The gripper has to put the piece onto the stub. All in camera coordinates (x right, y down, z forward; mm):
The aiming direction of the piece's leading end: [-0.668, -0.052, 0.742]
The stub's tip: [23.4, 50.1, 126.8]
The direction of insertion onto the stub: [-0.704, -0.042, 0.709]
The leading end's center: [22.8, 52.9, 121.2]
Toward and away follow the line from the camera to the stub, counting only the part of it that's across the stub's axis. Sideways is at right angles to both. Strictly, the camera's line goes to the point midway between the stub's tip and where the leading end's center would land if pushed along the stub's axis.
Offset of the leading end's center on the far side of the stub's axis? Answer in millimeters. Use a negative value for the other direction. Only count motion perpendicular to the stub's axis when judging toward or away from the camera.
-2.7

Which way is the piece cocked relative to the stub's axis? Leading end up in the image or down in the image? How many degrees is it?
Up, 2°

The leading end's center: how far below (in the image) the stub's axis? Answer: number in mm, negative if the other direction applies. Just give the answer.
4.4

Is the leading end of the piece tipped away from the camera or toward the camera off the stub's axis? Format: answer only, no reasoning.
Away
